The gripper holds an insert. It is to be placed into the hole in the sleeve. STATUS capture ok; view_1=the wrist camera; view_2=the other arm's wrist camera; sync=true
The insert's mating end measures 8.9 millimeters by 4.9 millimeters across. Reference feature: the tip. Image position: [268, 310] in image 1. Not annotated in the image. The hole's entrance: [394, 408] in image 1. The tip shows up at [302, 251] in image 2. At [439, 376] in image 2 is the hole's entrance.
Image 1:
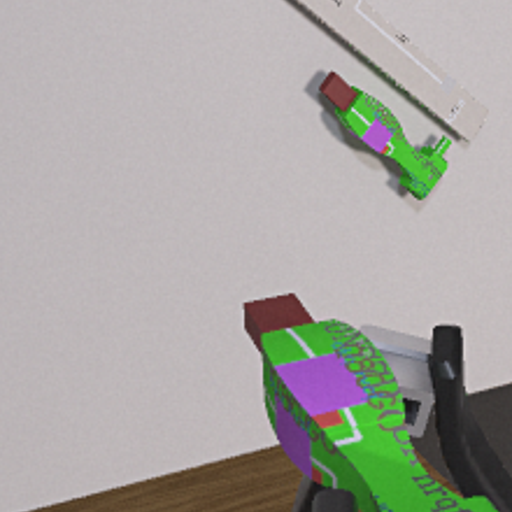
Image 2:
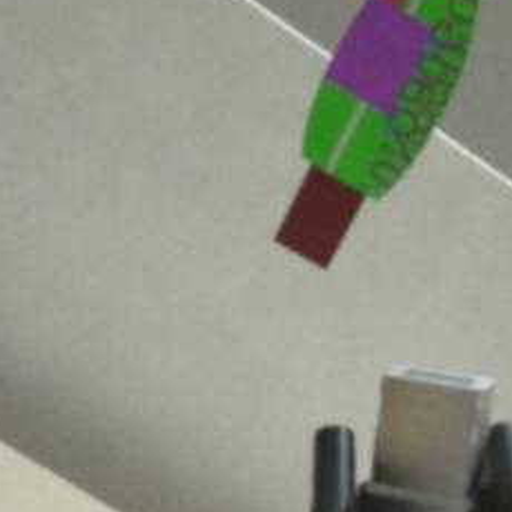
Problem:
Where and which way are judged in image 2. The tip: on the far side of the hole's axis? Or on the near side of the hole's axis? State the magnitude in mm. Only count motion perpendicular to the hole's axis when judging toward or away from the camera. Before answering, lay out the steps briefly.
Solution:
Image 2: tip at [302, 251], hole at [439, 376]
Image 1: tip at [268, 310], hole at [394, 408]
Let g be the gap along the axis, d the offset away from image 2's camera, and s the offset to the right in image 2
s ≈ -20.8 mm
In image 2 it looks 15.7 mm out along the axis: 0.99 g + 0.17 d + 0.01 s = 15.7
In image 1 it looks -17.9 mm out along the axis: 0.44 g - 0.9 d + 0.05 s = -17.9
Solving: g = 11.9 mm, d = 24.5 mm
Answer: 24.5 mm to the far side
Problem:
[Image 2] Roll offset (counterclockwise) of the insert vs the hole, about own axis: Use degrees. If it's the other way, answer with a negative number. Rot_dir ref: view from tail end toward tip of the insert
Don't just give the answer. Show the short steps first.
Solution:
Across its tip, its midline runs from [276, 237] to [327, 266]
Matched to the hole, that would run from [278, 236] to [325, 267]
So it's rolled about 15° counterclockwise
Answer: 15
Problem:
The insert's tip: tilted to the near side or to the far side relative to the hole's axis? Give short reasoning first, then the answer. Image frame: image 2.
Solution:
If it were straight, the insert would be seen about 86° from end-on
It's seen about 73° from end-on
Its tail end leans 86 - 73 = 13° to the near side, so its tip points to the far side
Answer: far side
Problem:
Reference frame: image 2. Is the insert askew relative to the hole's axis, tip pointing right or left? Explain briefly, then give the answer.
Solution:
Tip at [302, 251]
30 mm back along its center line: [401, 60]
If it were straight, that would be at [321, 32]
The difference has a component of 84.2 px right
At about 7.29 px/mm, that's 84.2 / 7.29 = 11.6 mm
Its tail end leans asin(11.6 / 30) = 23° that way, so its tip points left
Answer: left
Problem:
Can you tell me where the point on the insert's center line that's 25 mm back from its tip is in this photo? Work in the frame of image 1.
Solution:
[326, 394]
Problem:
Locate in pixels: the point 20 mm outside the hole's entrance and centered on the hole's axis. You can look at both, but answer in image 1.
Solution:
[398, 458]
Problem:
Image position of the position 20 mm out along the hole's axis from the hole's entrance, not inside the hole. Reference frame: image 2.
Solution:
[460, 217]
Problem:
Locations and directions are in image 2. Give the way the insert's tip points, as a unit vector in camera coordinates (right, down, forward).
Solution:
[-0.48, 0.75, 0.46]
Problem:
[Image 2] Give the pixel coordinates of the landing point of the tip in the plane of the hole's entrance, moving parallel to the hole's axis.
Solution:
[295, 333]
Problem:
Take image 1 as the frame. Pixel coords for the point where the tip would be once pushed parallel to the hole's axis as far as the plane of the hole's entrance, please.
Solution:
[272, 285]
